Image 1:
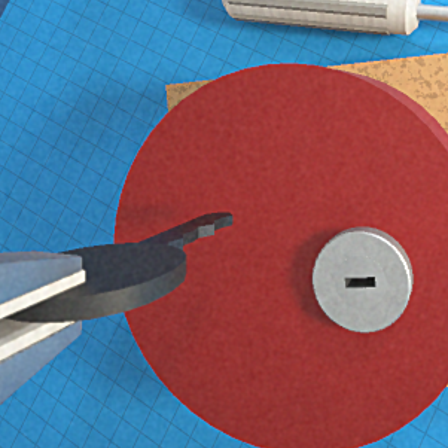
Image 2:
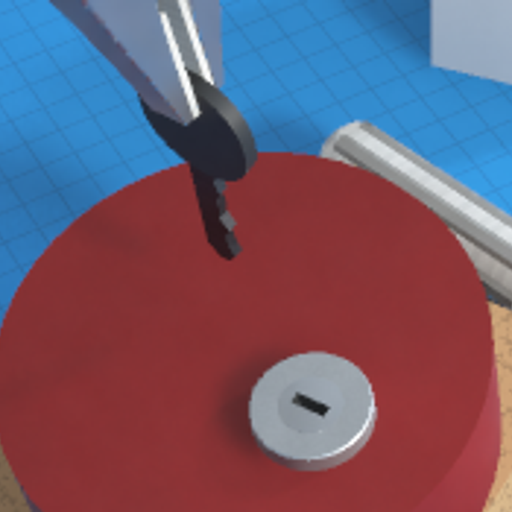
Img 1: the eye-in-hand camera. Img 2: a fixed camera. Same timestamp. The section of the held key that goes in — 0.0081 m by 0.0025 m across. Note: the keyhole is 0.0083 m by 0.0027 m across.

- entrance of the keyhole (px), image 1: [360, 282]
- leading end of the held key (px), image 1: [225, 216]
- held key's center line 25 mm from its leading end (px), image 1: [166, 244]
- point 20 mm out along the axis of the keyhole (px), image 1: [339, 316]
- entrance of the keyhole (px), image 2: [310, 404]
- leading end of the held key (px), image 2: [227, 254]
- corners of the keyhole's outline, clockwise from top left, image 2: [297, 392], [330, 407], [323, 417], [290, 402]
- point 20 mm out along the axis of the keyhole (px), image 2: [298, 352]
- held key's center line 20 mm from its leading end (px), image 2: [214, 196]
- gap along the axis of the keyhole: 7.4 mm
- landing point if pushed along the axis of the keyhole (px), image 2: [233, 274]
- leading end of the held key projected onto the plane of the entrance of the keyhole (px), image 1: [238, 210]
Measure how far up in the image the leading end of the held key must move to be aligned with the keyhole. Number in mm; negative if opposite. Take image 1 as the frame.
-17.6
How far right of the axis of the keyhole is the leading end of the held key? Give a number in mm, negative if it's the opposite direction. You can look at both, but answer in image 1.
-34.6
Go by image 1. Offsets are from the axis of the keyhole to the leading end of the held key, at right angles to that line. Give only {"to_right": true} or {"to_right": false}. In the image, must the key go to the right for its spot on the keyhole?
{"to_right": true}
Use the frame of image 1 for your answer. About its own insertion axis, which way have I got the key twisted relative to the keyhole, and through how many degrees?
Clockwise, through 5.7 degrees.
